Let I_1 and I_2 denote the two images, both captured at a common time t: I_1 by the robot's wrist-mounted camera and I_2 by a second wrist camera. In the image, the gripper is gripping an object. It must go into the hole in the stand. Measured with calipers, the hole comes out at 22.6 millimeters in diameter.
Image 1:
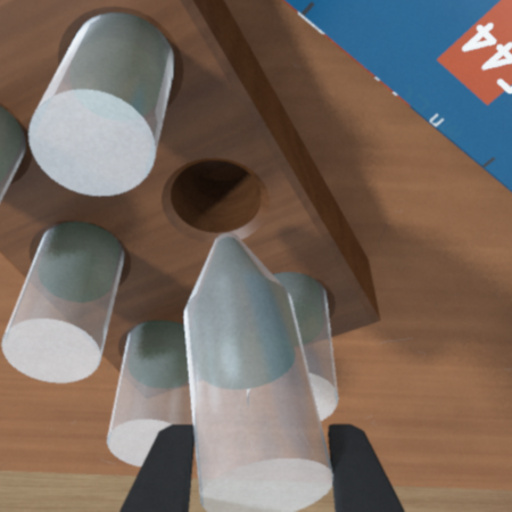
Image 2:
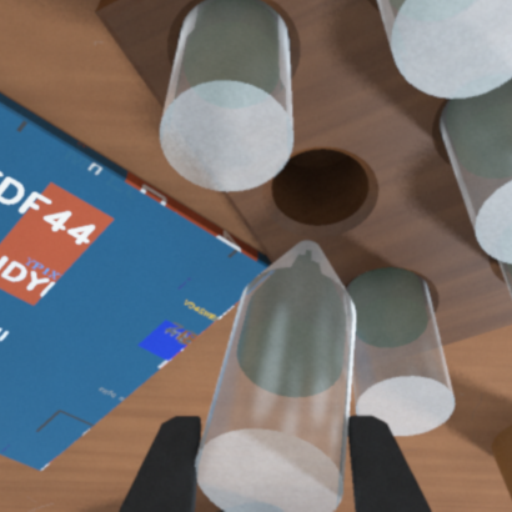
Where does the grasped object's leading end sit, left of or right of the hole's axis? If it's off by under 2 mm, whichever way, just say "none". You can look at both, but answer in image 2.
Left
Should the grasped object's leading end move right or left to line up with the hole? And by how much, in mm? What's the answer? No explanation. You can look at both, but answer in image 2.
4 mm right
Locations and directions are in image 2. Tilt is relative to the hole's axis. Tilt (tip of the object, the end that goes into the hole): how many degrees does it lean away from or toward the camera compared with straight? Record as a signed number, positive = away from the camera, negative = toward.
6.8°
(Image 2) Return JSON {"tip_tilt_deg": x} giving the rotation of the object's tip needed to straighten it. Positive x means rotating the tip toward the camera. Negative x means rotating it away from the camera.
{"tip_tilt_deg": 6.8}
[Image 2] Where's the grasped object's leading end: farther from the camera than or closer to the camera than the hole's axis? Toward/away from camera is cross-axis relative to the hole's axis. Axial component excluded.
Farther
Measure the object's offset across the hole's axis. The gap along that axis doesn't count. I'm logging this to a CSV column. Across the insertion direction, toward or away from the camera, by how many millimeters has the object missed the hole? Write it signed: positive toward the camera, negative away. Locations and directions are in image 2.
-2
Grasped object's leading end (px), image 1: (227,241)
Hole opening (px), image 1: (215,203)
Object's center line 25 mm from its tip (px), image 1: (241,332)
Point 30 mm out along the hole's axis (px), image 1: (208,289)
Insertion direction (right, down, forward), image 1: [0.01, -0.61, 0.79]
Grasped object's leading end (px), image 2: (308,250)
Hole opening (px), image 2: (320,194)
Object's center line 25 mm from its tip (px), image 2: (293,332)
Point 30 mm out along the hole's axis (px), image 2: (329,289)
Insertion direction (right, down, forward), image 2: [0.01, -0.60, 0.80]
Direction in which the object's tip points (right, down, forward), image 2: [0.16, -0.51, 0.85]
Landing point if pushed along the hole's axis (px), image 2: (304,200)
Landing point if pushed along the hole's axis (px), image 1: (229,196)
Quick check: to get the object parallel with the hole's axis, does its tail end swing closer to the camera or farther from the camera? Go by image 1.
Closer
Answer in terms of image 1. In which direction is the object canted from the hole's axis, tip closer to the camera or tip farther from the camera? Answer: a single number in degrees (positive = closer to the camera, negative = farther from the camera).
5.2
